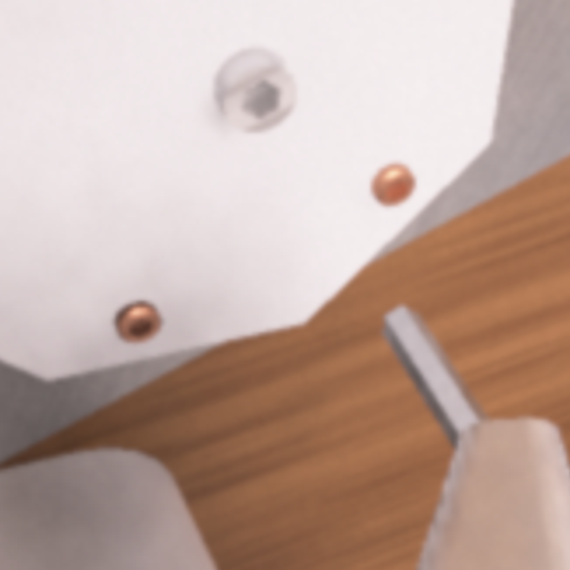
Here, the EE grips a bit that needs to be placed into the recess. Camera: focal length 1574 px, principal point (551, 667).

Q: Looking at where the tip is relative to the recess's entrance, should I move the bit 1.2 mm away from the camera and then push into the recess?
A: Not yet. Swing the bit's back end 20° away from the camera, pivoting on its tip. Then make that move, and push it straight in.

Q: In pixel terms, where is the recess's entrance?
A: (261, 100)

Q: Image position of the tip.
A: (400, 323)

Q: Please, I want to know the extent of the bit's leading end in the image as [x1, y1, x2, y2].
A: [382, 305, 417, 341]

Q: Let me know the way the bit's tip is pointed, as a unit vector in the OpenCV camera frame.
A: [-0.35, -0.59, 0.72]

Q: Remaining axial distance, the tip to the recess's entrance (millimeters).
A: 28.5 mm

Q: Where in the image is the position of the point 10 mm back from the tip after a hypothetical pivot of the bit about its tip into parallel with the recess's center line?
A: (457, 419)

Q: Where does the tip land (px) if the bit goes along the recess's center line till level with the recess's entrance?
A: (259, 87)

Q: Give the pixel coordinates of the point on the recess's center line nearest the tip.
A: (401, 335)
